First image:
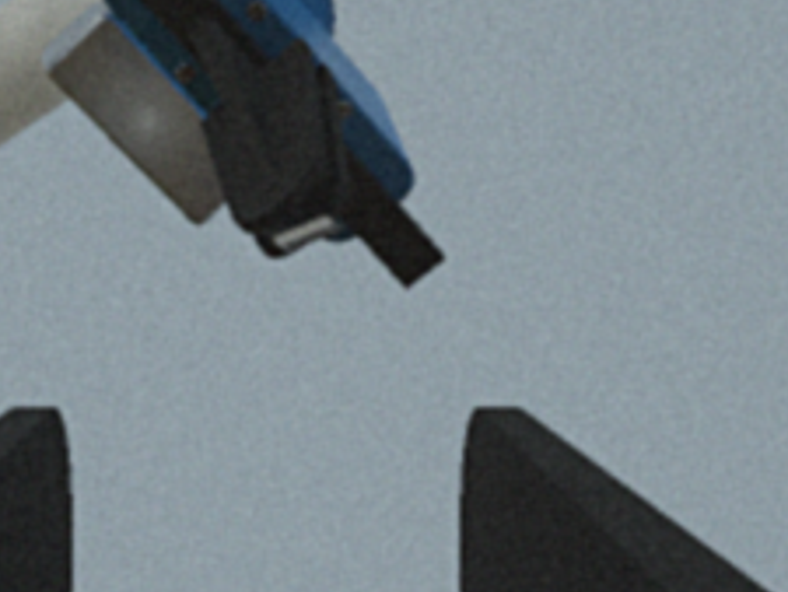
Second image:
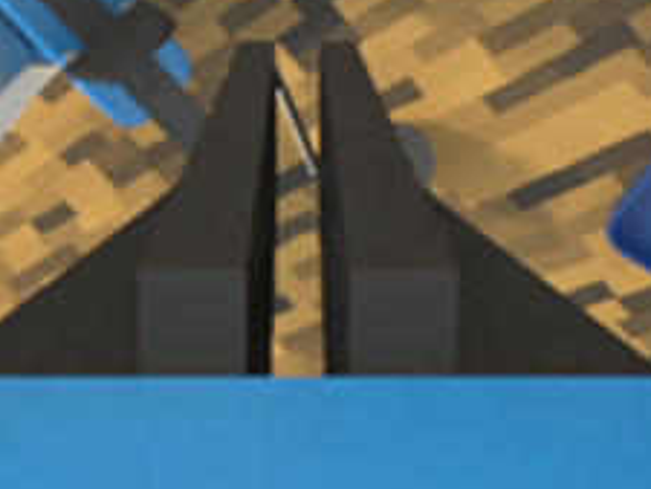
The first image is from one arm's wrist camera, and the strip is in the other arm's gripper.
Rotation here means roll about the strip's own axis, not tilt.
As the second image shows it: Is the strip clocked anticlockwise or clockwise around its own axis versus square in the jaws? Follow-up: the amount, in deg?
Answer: Anticlockwise, 23 degrees
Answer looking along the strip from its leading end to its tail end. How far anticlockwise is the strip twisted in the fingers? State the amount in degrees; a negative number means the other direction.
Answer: -23
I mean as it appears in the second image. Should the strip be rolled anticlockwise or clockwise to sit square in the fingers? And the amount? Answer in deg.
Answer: Clockwise, 23 degrees
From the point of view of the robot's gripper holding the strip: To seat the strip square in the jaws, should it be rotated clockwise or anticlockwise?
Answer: Clockwise
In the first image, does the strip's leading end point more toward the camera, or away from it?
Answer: Toward
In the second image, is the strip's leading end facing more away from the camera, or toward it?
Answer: Away
